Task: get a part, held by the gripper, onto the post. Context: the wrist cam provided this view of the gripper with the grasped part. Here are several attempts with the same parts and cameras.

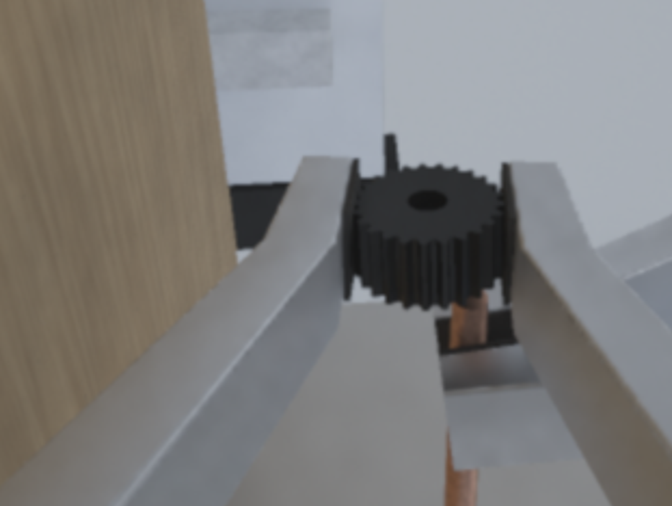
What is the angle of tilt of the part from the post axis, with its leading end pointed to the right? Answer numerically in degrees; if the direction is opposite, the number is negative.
3

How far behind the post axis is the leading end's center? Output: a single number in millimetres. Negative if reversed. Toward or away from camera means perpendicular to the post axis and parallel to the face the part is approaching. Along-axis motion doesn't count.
0.1

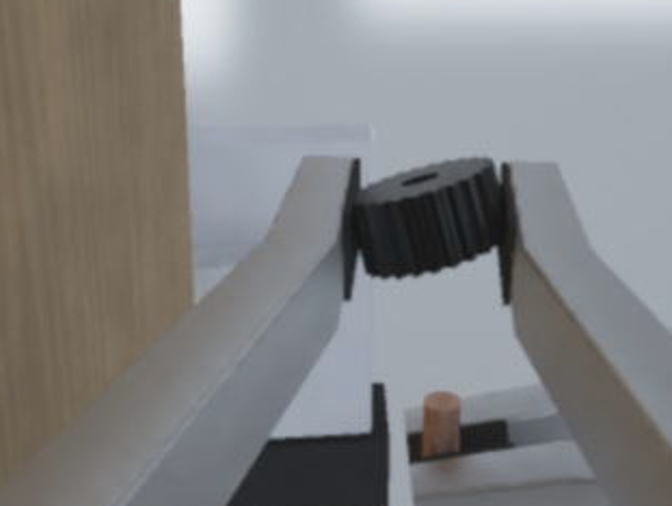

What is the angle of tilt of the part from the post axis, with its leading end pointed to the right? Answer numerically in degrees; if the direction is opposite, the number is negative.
16

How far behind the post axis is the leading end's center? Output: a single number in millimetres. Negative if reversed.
0.7

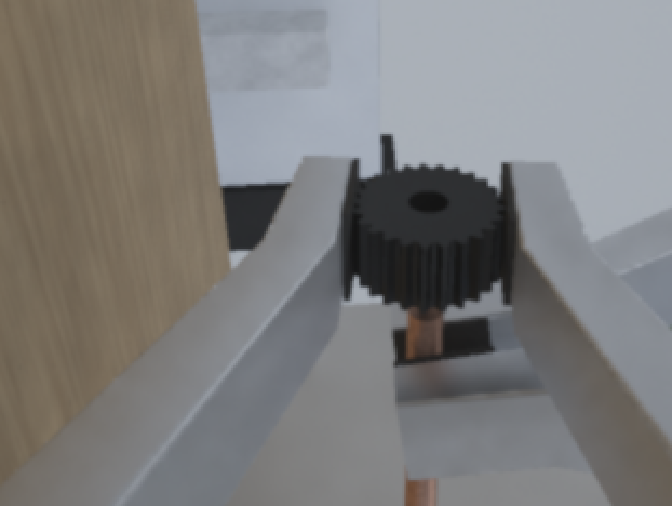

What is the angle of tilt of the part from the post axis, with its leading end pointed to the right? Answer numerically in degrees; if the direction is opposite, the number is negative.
0

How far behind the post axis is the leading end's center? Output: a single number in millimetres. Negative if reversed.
0.0

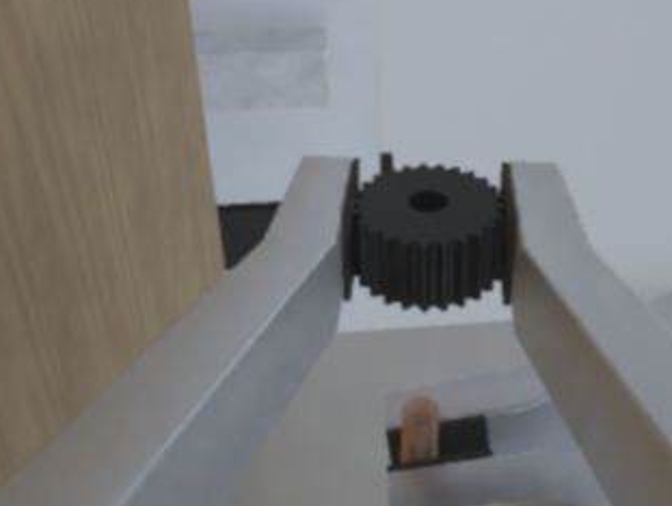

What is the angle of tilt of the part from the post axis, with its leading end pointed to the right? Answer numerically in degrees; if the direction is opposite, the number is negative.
1

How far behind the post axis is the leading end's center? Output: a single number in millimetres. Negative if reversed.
10.5

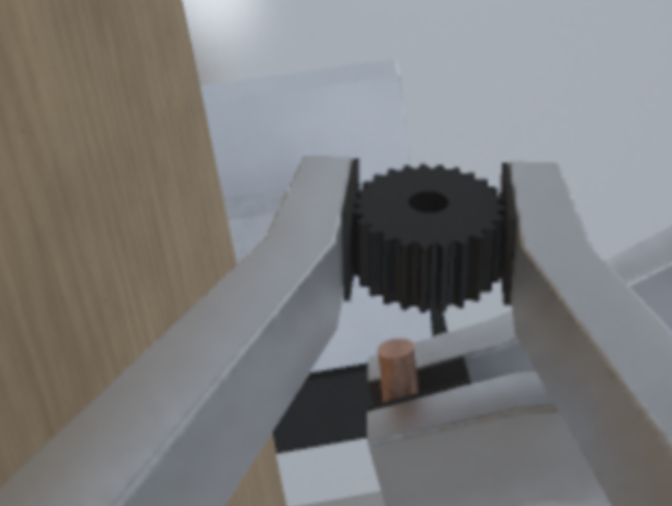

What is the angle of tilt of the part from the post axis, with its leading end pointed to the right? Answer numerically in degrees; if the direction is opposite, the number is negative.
-6

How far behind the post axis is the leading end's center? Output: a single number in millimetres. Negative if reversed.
0.5

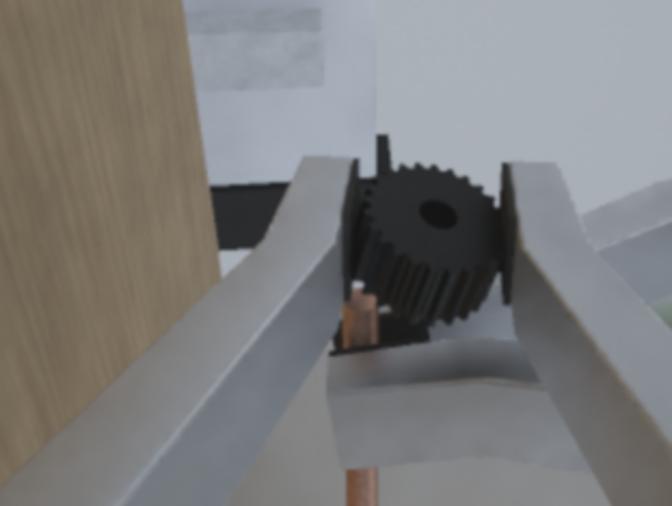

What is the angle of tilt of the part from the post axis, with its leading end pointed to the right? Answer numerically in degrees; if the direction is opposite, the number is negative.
-14

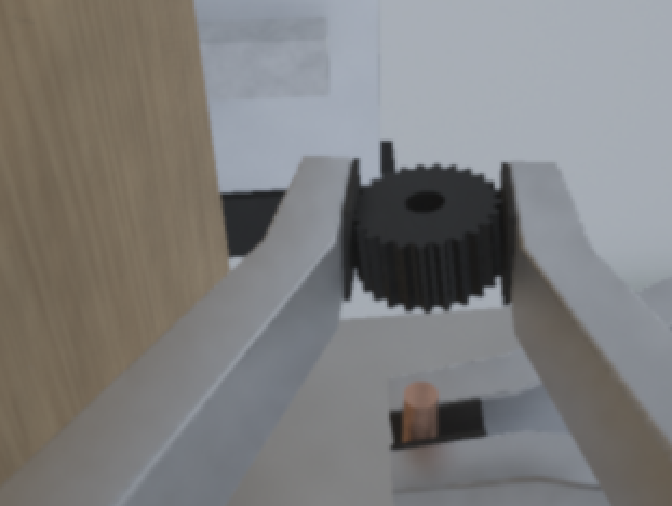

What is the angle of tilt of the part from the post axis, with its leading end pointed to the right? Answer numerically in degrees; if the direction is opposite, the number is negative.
6

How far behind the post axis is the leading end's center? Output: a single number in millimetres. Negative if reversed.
-0.1
